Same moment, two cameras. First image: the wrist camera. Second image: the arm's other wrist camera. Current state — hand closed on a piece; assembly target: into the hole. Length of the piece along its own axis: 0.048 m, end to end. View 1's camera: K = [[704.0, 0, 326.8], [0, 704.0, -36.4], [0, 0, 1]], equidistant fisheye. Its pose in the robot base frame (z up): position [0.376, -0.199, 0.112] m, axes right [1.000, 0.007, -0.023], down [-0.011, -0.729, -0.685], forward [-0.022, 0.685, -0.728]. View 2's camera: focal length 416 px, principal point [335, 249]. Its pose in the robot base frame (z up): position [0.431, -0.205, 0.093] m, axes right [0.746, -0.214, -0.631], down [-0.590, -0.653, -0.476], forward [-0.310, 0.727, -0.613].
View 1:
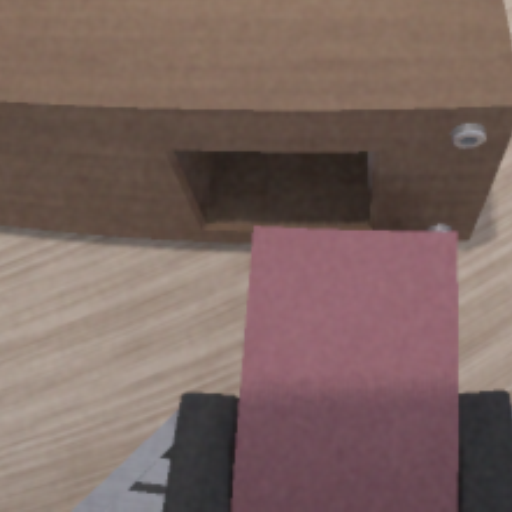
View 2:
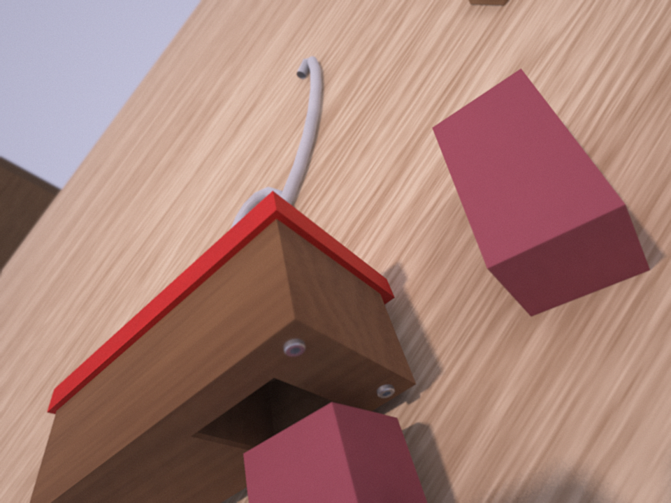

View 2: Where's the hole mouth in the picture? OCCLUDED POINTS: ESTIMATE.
[275, 422]

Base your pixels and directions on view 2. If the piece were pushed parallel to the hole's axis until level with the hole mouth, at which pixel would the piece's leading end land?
[318, 405]

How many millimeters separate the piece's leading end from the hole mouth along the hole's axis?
6.8 mm

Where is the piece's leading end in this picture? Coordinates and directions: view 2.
[324, 434]

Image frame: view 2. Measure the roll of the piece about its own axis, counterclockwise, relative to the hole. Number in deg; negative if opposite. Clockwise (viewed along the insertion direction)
0

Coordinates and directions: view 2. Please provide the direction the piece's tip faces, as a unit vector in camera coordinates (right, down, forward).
[-0.25, -0.72, 0.64]

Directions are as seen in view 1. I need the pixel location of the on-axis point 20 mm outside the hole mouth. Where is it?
[273, 339]

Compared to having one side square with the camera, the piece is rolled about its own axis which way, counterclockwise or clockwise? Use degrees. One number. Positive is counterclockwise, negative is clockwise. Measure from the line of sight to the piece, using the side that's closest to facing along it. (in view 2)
+36

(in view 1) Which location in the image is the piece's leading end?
[354, 253]

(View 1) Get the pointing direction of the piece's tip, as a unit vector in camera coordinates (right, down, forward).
[0.04, -0.80, 0.60]

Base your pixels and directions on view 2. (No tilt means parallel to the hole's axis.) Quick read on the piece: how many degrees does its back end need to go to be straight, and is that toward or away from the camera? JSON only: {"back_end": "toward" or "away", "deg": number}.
{"back_end": "toward", "deg": 6}

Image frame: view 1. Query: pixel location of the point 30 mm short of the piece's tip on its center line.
[345, 472]

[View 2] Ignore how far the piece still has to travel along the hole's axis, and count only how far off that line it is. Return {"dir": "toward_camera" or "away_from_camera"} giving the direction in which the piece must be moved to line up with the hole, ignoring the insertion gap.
{"dir": "away_from_camera"}

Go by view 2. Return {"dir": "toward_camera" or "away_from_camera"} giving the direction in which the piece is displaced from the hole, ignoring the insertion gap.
{"dir": "toward_camera"}

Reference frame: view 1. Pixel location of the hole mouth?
[279, 196]

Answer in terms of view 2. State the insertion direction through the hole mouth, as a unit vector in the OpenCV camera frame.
[-0.21, -0.65, 0.73]

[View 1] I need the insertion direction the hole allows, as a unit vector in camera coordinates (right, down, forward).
[0.01, -0.73, 0.68]

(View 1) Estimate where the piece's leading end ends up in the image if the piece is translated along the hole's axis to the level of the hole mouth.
[353, 208]

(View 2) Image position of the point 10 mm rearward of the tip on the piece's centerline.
[335, 485]

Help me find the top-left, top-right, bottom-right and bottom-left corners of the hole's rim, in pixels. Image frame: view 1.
[171, 152], [374, 154], [369, 229], [205, 227]

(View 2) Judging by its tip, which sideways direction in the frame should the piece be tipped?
Right

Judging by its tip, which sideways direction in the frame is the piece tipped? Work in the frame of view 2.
Left
